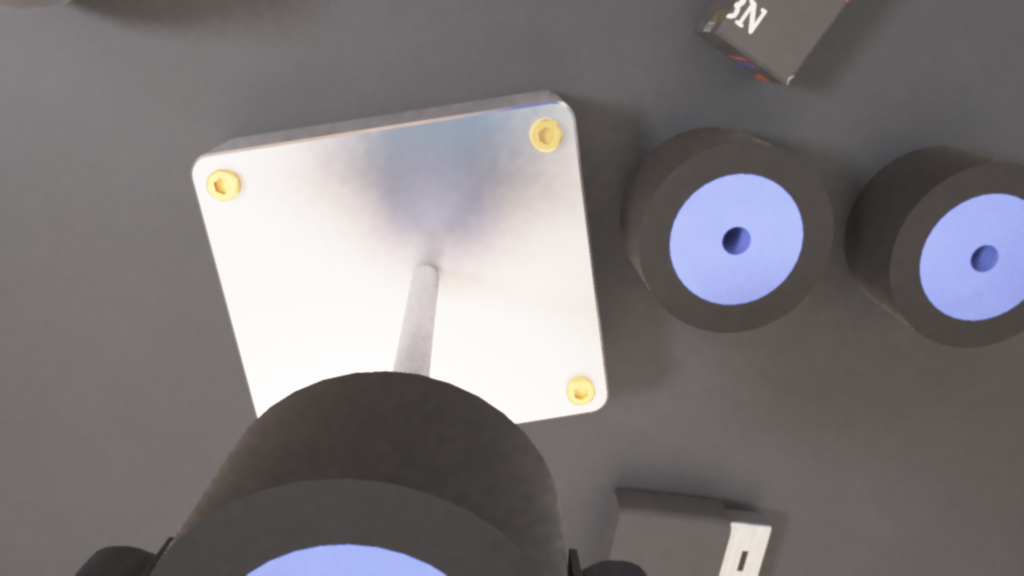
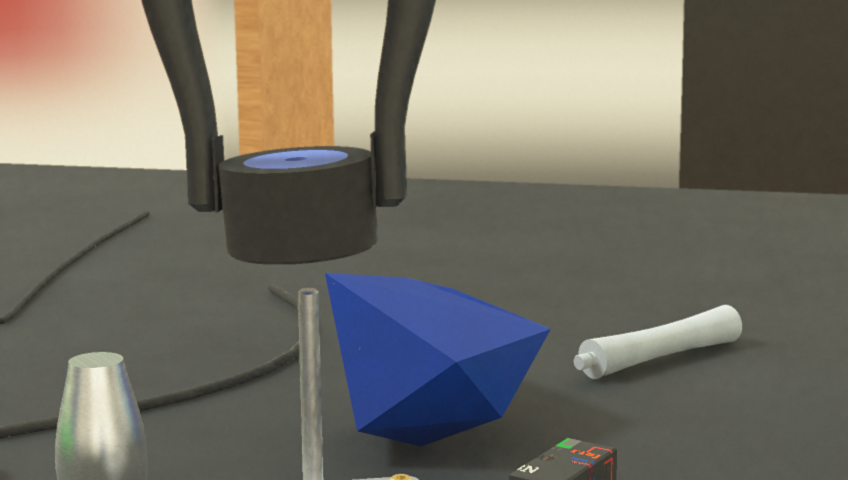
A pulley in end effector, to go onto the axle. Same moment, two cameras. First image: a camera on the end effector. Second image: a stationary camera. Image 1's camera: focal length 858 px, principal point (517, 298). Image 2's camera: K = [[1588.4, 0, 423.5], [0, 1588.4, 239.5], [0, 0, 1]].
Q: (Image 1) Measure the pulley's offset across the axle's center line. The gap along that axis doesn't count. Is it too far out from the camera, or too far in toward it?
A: Too far out from the camera, 5.0 mm.

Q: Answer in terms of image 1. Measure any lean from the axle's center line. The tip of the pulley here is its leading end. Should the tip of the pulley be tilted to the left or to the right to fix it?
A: The tip should be tilted to the left.

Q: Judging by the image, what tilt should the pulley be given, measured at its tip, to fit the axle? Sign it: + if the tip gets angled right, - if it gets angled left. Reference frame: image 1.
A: -3°
